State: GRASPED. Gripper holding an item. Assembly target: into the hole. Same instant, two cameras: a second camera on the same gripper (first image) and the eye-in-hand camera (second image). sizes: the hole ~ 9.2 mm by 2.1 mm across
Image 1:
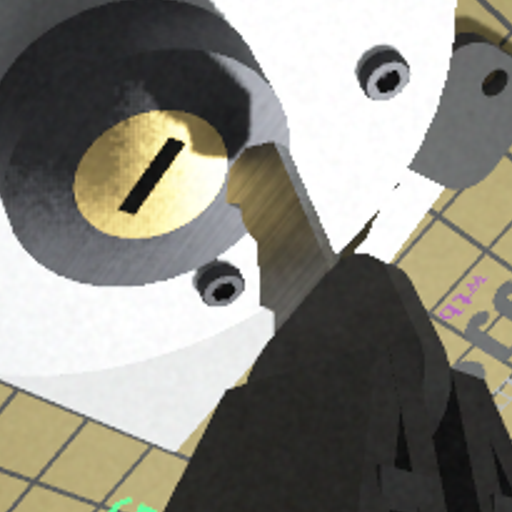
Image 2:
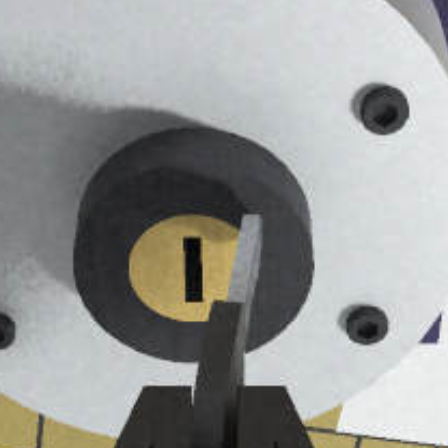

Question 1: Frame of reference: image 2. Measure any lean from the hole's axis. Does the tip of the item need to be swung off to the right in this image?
No.
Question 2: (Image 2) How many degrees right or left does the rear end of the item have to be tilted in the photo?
7° right.
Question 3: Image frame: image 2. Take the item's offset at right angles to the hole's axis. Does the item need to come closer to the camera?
No.
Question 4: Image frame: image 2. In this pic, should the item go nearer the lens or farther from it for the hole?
Farther
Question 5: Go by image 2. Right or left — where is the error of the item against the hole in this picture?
Right
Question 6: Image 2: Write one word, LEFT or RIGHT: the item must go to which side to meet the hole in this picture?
LEFT
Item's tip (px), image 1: x=245, y=161
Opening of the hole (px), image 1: x=151, y=176
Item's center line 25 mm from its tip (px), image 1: x=316, y=335
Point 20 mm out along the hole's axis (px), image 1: x=220, y=323
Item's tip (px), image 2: x=253, y=234
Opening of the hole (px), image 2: x=193, y=270
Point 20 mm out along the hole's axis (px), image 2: x=190, y=380
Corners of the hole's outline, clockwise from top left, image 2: x=183, y=236, x=201, y=236, x=203, y=302, x=185, y=302
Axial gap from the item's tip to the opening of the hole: 1 mm
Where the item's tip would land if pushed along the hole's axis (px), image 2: x=253, y=228
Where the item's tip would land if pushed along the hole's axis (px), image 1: x=240, y=153
